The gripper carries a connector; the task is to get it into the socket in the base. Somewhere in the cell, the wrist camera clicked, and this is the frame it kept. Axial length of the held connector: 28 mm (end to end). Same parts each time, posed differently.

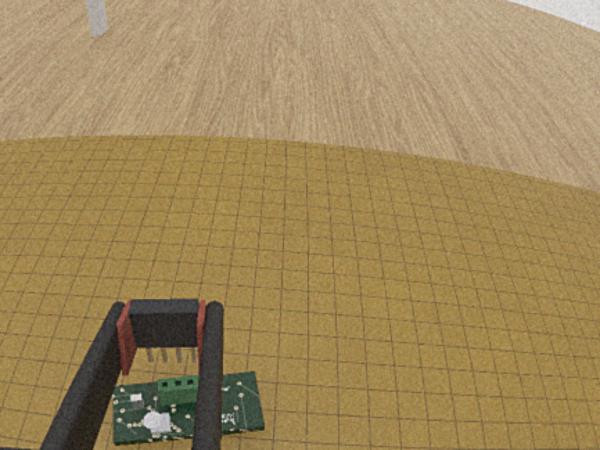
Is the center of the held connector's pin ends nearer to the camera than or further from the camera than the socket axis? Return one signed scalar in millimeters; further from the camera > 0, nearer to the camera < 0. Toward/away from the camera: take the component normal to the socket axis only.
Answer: -3.5
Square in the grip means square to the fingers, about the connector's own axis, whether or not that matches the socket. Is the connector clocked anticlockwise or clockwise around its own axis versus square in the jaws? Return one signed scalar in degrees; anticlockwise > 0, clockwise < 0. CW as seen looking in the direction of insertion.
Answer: 0
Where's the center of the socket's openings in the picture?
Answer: [184, 382]
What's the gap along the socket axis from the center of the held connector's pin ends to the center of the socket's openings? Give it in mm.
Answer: 21.7 mm

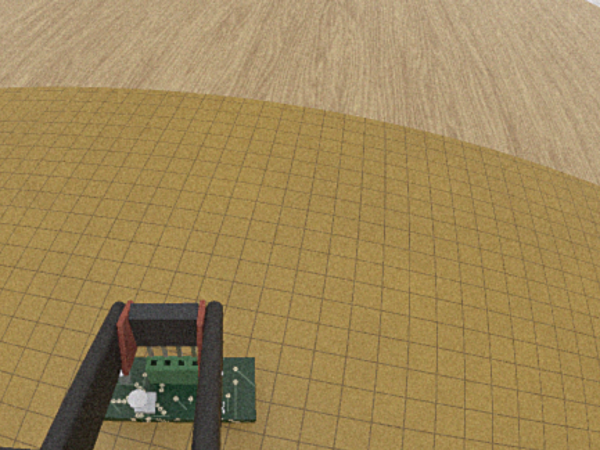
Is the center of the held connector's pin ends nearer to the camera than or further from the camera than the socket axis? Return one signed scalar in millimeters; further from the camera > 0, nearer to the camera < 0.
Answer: 0.0
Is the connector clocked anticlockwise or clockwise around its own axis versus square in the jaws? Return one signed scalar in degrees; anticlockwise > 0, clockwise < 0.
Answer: 0
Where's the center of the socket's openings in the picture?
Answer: [174, 362]
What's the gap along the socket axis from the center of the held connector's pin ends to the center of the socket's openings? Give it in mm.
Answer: 5.6 mm

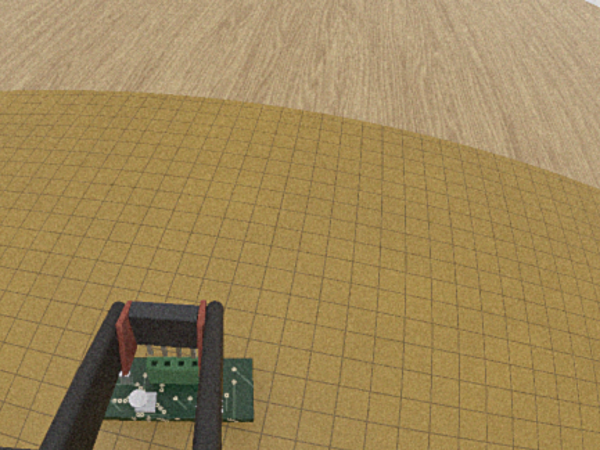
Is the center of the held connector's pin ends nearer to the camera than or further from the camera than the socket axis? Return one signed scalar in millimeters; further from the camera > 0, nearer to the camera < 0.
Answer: -1.9
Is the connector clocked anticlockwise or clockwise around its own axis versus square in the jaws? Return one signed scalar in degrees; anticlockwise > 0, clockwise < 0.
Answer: -5
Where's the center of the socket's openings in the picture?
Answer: [174, 363]
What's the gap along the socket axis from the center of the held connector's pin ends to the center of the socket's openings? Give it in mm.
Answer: 9.4 mm

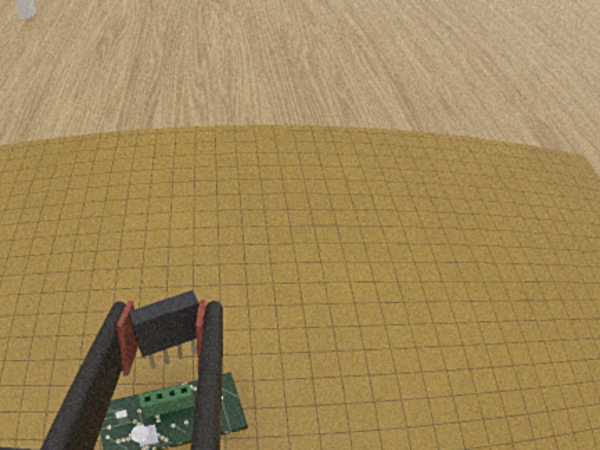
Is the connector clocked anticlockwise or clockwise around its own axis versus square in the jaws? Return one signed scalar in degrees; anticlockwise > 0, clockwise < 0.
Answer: 23
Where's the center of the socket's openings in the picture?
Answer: [165, 394]
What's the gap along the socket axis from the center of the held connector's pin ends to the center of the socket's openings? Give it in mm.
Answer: 28.6 mm

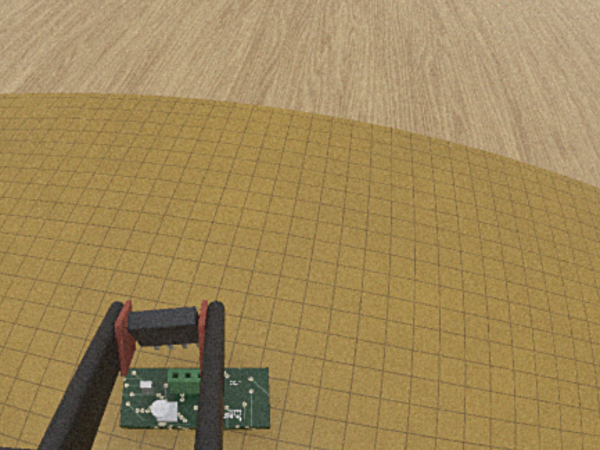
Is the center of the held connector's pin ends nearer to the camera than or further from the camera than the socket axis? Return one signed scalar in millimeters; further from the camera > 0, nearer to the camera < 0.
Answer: 3.0
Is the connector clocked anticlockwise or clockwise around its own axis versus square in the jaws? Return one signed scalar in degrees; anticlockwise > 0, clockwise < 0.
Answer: 3
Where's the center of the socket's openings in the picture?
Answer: [194, 375]
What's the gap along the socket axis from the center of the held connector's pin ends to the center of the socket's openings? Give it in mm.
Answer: 19.8 mm

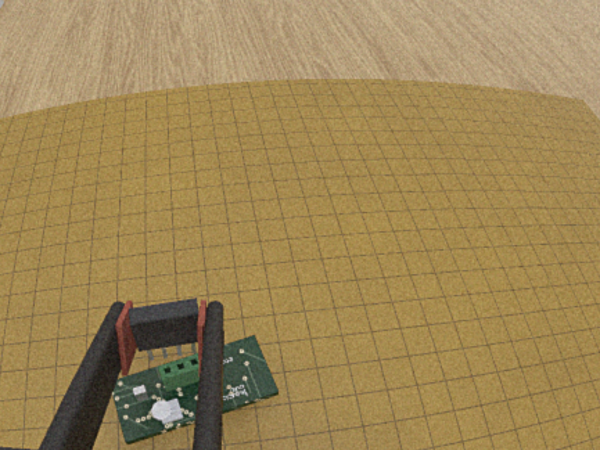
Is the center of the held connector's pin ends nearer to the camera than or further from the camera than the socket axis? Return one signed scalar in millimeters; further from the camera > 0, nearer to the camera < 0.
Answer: 1.6
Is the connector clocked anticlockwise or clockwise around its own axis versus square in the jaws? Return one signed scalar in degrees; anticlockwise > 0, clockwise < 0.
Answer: 10
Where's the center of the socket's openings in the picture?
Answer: [187, 363]
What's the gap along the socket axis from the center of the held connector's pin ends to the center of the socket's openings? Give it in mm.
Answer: 6.4 mm

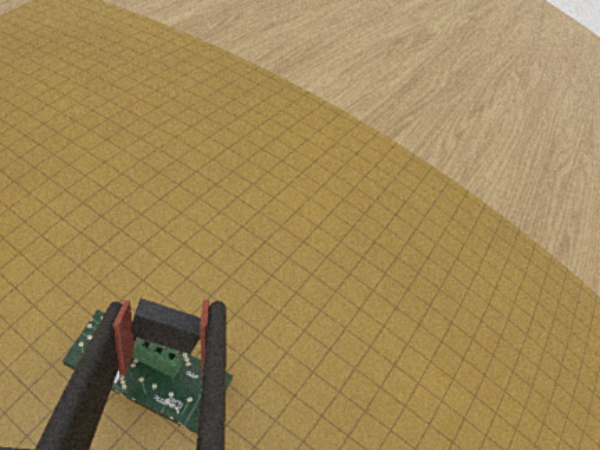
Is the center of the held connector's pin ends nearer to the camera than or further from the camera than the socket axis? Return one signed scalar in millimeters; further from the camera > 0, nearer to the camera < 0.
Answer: -1.5
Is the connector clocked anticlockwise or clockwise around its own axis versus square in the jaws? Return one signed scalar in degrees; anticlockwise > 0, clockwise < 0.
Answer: -13
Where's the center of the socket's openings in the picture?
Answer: [152, 346]
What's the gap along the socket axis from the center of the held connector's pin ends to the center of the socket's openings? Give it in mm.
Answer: 1.6 mm

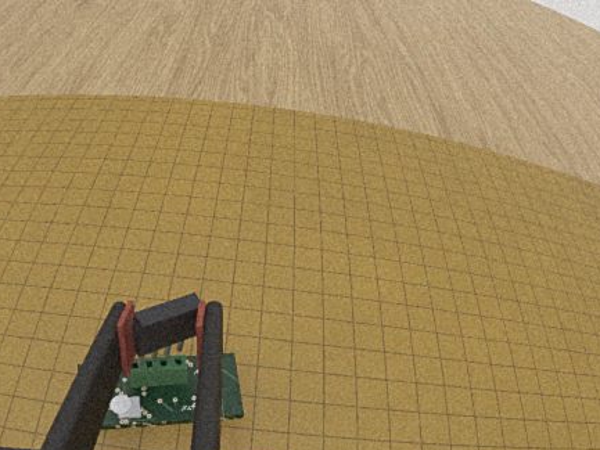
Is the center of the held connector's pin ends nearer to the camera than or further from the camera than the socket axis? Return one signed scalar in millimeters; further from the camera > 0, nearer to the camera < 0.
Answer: 1.4
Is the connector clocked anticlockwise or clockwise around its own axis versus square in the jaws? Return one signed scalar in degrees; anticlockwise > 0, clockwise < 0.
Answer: 32
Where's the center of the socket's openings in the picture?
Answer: [156, 363]
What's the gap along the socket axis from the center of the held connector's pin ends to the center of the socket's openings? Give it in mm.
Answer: 1.6 mm
